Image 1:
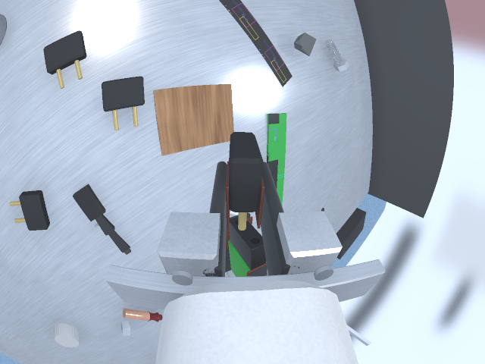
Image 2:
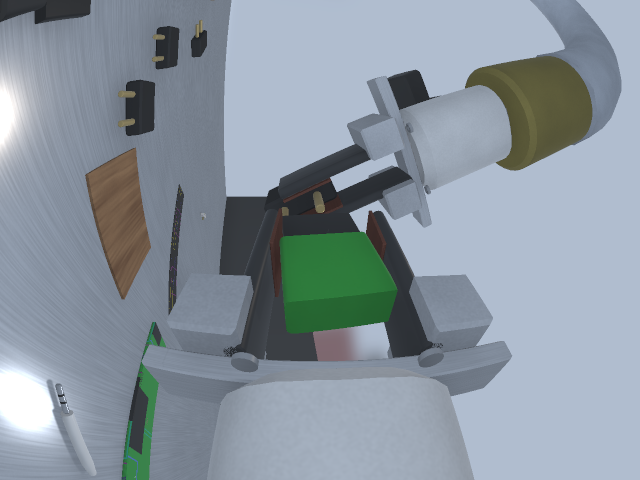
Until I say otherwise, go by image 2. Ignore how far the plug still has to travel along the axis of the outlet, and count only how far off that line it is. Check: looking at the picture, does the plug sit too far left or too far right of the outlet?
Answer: Too far left
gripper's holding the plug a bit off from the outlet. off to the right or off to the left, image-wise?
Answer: to the left
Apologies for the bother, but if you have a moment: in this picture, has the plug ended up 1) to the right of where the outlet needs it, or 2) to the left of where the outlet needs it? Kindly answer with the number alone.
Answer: 2
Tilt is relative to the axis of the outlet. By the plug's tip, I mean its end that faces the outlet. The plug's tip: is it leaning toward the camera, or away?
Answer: toward
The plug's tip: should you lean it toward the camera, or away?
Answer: away
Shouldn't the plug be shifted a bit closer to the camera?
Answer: No
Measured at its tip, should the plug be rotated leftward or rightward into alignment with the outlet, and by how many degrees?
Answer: Rightward, 4°
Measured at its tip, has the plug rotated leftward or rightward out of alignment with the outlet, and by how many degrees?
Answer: Leftward, 4°
